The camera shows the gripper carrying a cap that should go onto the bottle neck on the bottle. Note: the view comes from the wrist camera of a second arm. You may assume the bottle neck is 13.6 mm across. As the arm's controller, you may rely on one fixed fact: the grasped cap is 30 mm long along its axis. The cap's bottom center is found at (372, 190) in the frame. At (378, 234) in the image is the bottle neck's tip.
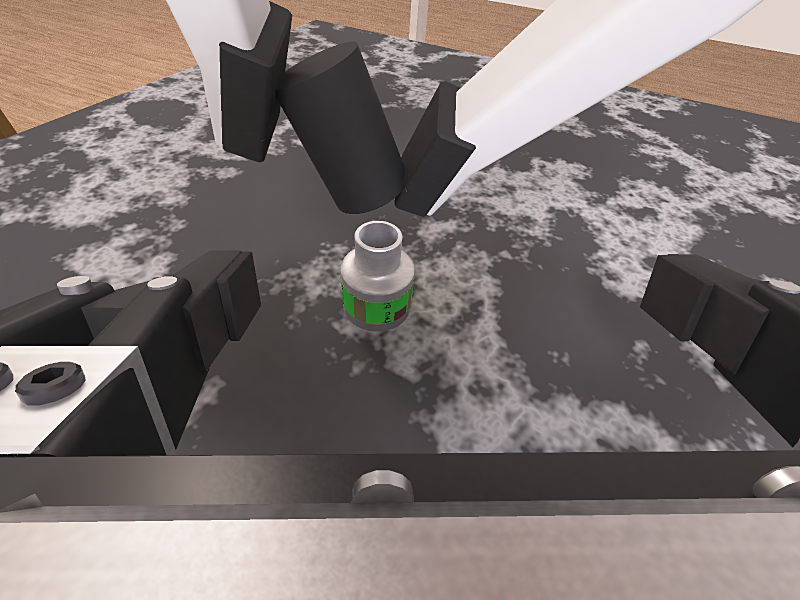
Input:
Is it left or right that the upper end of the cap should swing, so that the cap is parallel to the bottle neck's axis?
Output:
right
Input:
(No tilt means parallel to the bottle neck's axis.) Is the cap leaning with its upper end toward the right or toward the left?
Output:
Its upper end is leaning toward the left.
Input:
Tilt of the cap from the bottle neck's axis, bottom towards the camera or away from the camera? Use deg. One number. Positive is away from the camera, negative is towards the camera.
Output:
-3
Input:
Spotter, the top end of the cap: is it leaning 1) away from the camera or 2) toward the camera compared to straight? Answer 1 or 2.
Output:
1
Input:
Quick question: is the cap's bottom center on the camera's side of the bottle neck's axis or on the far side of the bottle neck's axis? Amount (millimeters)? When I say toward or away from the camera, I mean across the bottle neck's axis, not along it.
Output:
0.5 mm to the far side
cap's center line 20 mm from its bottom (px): (336, 114)
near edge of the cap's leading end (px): (370, 211)
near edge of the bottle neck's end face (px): (378, 251)
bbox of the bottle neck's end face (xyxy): [354, 220, 402, 250]
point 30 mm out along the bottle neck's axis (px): (380, 130)
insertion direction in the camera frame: [-0.06, 0.66, 0.75]
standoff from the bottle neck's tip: 14.2 mm
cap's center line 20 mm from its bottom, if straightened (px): (372, 110)
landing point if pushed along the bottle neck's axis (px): (371, 233)
